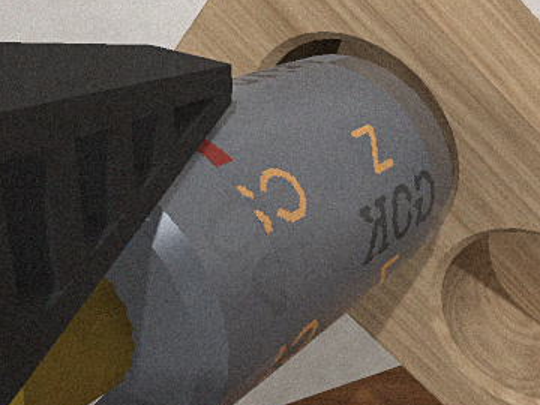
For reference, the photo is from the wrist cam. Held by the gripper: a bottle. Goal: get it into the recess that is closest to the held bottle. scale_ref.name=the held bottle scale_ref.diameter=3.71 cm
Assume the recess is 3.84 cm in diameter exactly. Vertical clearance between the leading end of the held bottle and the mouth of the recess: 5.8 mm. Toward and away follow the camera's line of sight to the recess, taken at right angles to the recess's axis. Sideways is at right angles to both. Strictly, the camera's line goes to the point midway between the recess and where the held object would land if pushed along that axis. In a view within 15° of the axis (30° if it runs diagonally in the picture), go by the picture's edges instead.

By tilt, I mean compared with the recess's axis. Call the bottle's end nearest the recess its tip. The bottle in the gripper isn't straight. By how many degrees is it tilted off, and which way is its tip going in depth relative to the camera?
6°, tip away from the camera
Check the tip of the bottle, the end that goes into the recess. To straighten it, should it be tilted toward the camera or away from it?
Toward the camera
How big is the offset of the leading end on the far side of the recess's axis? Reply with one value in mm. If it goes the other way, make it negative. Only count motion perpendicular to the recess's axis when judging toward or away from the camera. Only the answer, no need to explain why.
-4
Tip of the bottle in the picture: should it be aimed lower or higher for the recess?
higher
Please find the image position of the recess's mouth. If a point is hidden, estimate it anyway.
[351, 147]
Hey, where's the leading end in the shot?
[356, 161]
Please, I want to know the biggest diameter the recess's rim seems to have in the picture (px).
223 px
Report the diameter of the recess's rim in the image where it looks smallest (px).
166 px
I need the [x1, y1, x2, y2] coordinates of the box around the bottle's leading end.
[269, 64, 446, 251]
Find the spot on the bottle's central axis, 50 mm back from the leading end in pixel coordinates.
[116, 286]
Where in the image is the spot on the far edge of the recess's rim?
[287, 192]
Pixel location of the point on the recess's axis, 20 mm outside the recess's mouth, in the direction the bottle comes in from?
[280, 196]
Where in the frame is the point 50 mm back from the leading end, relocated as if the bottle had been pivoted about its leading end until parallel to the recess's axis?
[119, 334]
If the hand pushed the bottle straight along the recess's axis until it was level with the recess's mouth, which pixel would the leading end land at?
[374, 148]
